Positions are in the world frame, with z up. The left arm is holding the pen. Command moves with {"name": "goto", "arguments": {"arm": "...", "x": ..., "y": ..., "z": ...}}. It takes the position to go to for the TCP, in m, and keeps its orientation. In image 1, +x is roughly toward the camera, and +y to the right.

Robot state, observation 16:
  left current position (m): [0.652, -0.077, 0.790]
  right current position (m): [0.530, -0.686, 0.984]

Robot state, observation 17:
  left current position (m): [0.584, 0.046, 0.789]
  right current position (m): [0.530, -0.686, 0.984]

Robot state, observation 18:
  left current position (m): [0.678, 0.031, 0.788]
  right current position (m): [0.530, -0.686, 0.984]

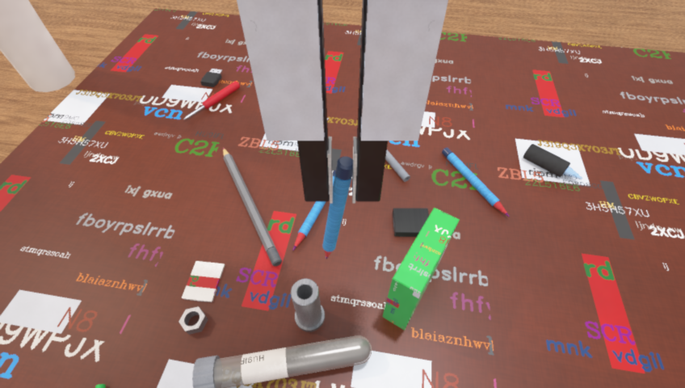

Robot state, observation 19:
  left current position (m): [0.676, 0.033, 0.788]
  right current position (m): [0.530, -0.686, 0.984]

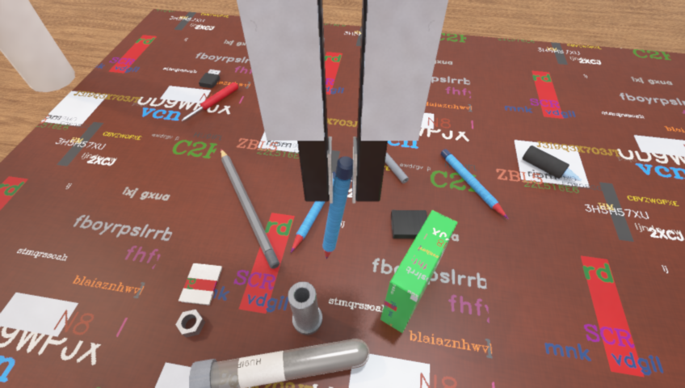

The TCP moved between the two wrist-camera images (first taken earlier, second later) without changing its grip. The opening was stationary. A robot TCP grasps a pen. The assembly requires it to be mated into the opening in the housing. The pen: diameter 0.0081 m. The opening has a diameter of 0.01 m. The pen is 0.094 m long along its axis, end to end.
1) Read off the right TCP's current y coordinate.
-0.686
